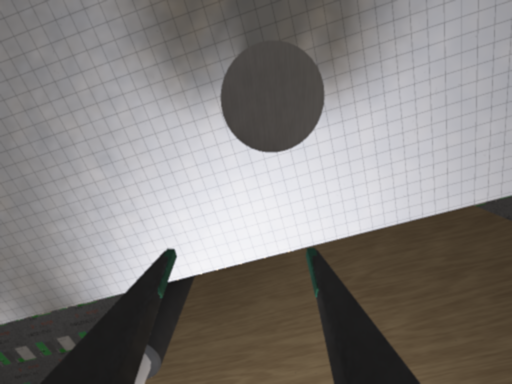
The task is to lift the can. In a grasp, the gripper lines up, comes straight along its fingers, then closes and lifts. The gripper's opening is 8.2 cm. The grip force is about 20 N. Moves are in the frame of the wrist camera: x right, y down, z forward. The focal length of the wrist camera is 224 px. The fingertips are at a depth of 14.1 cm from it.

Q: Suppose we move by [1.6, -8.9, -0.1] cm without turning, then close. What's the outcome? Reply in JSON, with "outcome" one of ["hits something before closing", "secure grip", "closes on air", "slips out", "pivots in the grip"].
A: {"outcome": "secure grip"}
